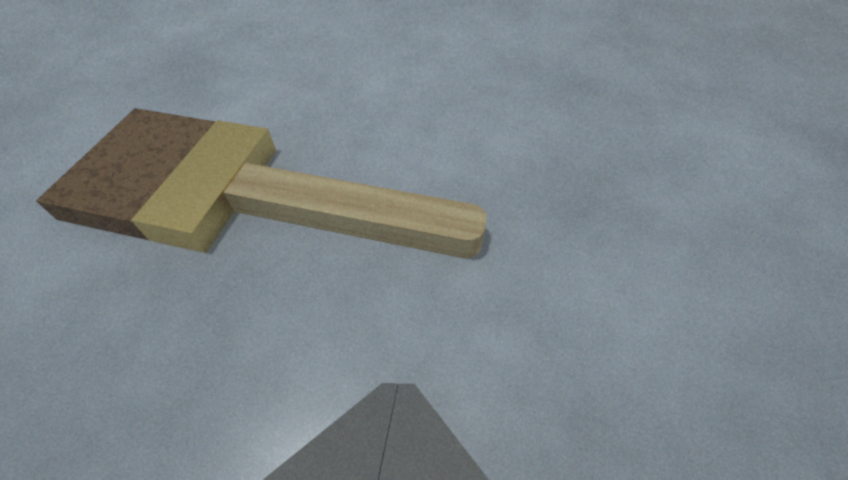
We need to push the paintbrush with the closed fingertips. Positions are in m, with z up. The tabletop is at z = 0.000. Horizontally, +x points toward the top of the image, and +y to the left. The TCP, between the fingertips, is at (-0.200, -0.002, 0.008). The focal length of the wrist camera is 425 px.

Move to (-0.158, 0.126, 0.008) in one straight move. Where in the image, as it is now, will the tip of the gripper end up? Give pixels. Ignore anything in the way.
(51, 272)

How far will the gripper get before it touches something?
All the way

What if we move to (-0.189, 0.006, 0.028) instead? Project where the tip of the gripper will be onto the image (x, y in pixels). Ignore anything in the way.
(367, 327)

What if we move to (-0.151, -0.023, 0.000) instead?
(461, 265)

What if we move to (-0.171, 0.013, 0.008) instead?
(360, 304)
